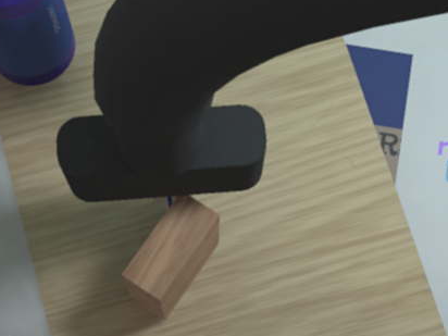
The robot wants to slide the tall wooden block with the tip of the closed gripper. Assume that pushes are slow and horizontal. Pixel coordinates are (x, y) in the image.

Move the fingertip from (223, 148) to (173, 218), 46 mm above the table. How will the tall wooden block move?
It slides, and turns counterclockwise by about 10° (seen from above).
